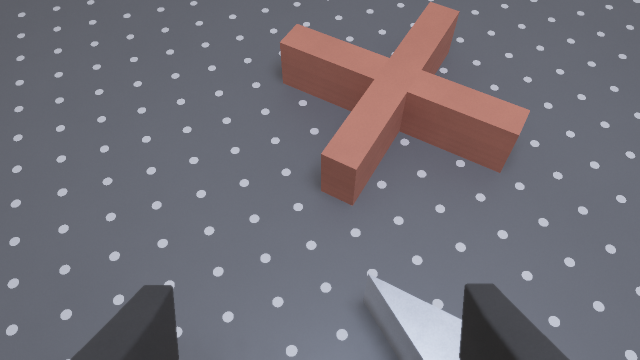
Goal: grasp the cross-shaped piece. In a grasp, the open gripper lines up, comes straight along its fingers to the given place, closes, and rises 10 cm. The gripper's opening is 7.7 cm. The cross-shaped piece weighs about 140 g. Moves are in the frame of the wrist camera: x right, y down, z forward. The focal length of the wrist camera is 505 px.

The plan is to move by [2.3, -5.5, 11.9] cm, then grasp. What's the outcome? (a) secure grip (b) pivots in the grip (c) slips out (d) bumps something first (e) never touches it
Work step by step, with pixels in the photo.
Open fingertips: [289, 146] and [441, 146]
Their height above the table: 2.3 cm
Way in: clear.
The fingers overlap it by 2.2 cm from their tips.
Width at the pads: 3.0 cm
Once gripped, the pads press on it head-on.
Weight: about 140 g
Center of mass: [394, 95]
The pads can hold that.
Answer: a

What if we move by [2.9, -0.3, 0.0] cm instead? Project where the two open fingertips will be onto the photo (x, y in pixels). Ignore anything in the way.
[282, 312] and [568, 311]

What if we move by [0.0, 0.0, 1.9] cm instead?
[193, 306] and [444, 305]

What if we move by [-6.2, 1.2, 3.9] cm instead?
[27, 327] and [250, 326]

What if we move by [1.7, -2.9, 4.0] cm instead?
[257, 208] and [477, 208]

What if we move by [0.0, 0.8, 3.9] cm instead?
[207, 314] and [430, 313]

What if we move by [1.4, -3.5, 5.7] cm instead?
[254, 188] and [455, 188]

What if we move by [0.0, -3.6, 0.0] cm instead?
[176, 191] and [461, 190]
